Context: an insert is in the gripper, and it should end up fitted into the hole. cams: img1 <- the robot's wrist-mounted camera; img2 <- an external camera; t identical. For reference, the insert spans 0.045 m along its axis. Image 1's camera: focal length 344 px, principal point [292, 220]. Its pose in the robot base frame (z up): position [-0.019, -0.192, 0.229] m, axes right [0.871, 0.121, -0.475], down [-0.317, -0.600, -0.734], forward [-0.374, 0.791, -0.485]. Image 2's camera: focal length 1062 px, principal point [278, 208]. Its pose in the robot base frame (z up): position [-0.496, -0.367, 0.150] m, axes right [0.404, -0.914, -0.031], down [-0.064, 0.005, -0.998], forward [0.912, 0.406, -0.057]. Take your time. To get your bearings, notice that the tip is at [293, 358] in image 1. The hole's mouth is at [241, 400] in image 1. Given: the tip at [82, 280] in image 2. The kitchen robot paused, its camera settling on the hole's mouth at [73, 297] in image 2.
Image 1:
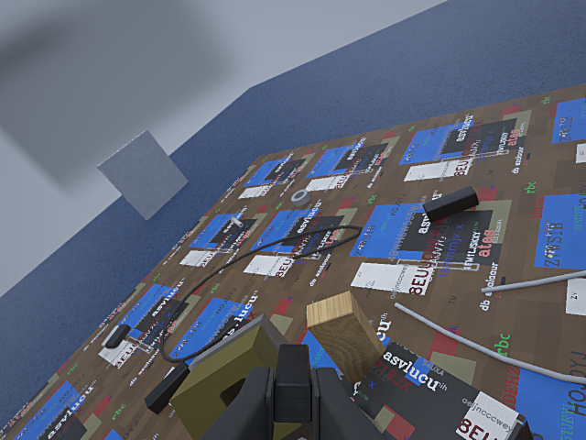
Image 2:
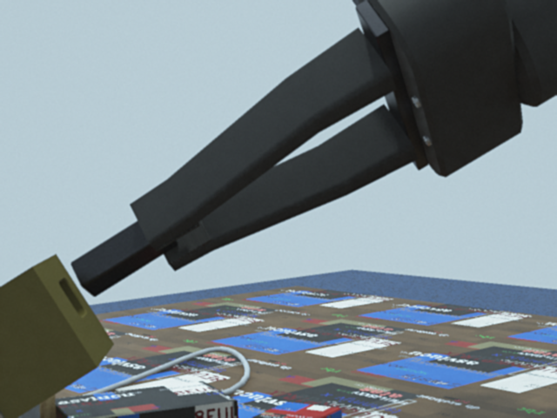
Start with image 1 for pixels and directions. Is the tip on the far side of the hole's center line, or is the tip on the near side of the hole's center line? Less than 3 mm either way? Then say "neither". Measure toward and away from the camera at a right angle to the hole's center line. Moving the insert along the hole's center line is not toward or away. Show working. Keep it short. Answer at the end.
Image 1: tip at [293, 358], hole at [241, 400]
Image 2: tip at [82, 280], hole at [73, 297]
Let g be the gap along the axis, d the offset away from image 1's camera, and s the offset to the right in image 1
s ≈ 21.8 mm
In image 1 it looks -24.7 mm out along the axis: 0.46 g + 0.88 d - 0.11 s = -24.7
In image 2 it looks 7.2 mm out along the axis: 0.98 g - 0.14 d + 0.16 s = 7.2
Solving: g = 0.2 mm, d = -25.4 mm
So: Near side
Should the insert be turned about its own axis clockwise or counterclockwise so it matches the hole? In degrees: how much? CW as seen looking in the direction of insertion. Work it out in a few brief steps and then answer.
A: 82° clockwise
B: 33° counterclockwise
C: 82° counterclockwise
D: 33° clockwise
Across its tip, its midline runs from [280, 358] to [307, 358]
Matched to the hole, that would run from [282, 365] to [305, 351]
So it's rolled about 33° clockwise
So: B
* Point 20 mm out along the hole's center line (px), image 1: [234, 422]
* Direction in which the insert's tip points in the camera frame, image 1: [0.01, 0.02, 1.00]
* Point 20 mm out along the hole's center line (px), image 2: [114, 271]
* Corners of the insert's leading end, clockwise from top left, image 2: [70, 263], [82, 274], [93, 297], [81, 286]
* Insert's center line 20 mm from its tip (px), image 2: [120, 256]
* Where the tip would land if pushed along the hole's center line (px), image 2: [81, 280]
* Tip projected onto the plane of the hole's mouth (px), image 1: [293, 358]
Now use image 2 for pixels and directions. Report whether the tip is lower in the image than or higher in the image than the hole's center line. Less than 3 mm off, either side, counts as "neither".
Higher
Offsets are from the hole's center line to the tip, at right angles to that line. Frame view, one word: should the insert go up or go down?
down
